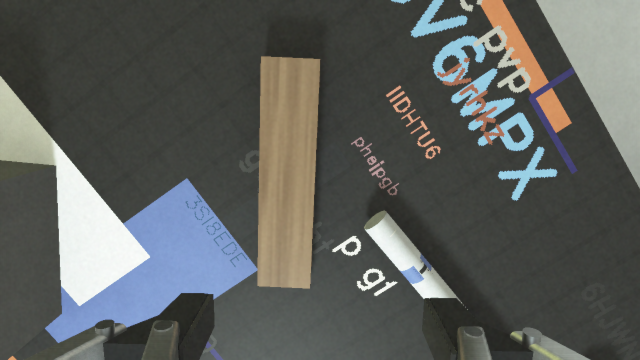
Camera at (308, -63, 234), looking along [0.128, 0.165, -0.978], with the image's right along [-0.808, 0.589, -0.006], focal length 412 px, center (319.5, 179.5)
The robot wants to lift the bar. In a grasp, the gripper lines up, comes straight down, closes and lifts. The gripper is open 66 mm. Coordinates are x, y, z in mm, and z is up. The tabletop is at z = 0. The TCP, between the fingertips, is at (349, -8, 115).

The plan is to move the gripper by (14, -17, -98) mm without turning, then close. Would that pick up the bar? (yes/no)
no

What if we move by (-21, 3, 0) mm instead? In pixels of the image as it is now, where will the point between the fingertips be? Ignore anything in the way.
(378, 281)

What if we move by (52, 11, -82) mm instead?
(253, 298)

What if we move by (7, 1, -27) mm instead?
(304, 286)

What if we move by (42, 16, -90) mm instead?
(276, 289)

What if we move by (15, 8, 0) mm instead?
(297, 355)

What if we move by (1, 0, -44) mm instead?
(317, 258)
